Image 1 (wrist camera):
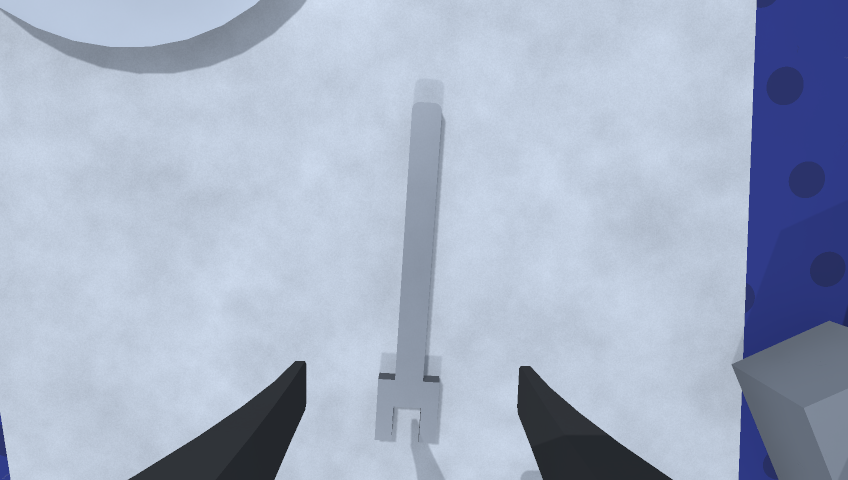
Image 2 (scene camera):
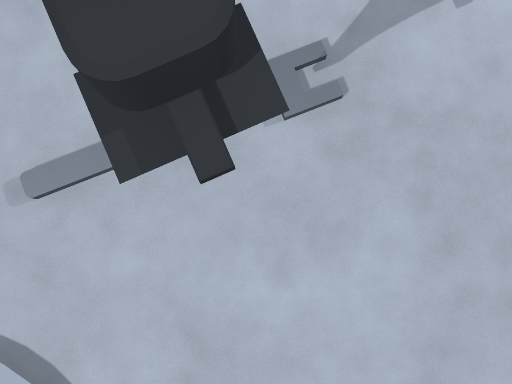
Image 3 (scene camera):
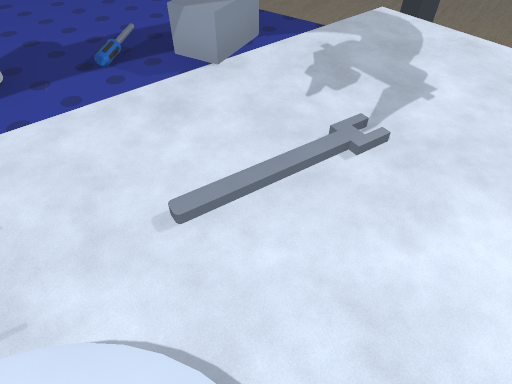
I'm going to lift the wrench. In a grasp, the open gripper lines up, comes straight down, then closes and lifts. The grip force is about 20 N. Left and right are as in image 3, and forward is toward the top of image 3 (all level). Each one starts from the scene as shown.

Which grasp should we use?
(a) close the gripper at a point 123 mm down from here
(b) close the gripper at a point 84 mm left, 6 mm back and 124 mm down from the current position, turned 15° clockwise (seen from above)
(a)

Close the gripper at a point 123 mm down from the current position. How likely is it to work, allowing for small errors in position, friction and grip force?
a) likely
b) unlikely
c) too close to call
a

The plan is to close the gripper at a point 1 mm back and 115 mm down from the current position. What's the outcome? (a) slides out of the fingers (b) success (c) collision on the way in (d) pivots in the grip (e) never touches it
e

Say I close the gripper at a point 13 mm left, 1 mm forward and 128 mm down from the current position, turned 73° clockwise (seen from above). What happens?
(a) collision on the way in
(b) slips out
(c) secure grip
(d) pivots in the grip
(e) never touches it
a

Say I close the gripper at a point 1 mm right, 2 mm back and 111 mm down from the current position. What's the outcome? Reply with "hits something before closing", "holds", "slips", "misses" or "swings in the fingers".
misses

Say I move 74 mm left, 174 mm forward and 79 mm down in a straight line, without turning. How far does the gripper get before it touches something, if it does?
About 190 mm

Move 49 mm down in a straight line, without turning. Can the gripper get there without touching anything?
Yes.

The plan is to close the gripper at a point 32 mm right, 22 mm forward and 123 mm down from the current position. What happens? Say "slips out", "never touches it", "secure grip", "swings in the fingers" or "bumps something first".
secure grip

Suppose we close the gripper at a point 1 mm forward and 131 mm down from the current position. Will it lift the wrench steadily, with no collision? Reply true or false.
false

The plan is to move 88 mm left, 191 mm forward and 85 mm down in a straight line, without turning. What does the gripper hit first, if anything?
The steel block
